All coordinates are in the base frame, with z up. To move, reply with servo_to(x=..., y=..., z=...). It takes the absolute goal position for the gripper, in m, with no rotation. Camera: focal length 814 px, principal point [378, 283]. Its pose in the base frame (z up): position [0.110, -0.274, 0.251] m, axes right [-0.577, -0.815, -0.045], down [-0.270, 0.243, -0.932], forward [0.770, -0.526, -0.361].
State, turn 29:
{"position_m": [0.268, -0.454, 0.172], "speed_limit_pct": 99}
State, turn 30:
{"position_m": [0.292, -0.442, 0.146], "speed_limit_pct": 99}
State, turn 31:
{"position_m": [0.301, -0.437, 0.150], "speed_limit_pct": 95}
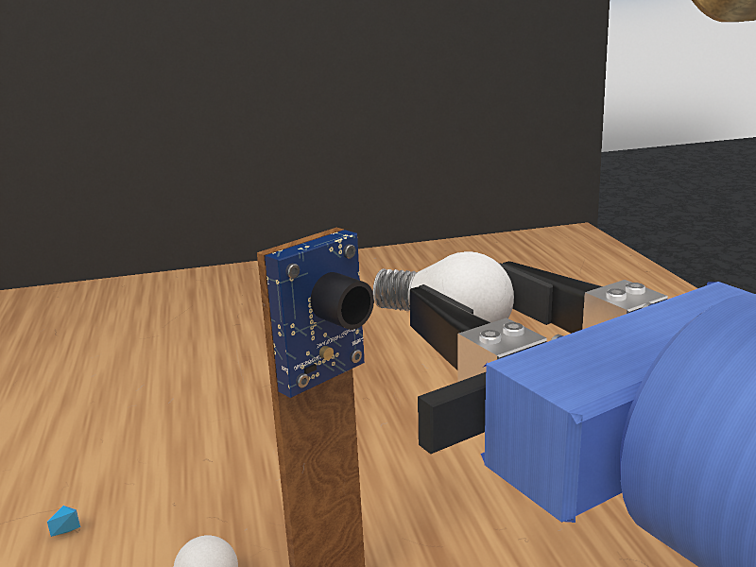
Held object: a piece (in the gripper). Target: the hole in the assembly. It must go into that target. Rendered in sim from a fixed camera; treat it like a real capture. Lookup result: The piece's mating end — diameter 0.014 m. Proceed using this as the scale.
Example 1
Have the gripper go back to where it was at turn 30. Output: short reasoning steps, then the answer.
Now at [0.301, -0.437, 0.150]
Move by [-0.009, -0.005, -0.004]
x: 0.301 - 0.009 = 0.292
y: -0.437 - 0.005 = -0.442
z: 0.150 - 0.004 = 0.146
=> servo_to(x=0.292, y=-0.442, z=0.146)
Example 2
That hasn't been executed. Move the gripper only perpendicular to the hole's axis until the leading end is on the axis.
servo_to(x=0.301, y=-0.439, z=0.139)
